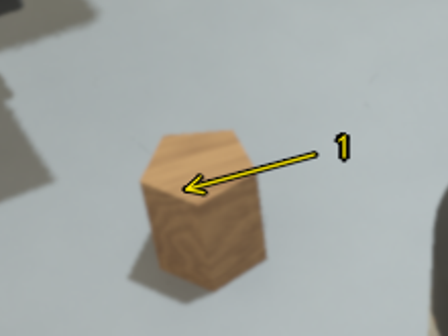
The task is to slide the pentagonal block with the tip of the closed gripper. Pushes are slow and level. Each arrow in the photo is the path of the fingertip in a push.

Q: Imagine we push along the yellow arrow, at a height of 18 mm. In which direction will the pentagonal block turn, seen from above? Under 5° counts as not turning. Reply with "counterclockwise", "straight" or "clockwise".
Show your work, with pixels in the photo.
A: The push goes from (314, 154) to (186, 189).
In the photo, it goes mostly left.
The center of mass is at (206, 209). Projected to the push's height, it's at (207, 214).
The push's line passes above the center of mass.
Pushing left, above the center of mass, turns it counterclockwise.
Answer: counterclockwise
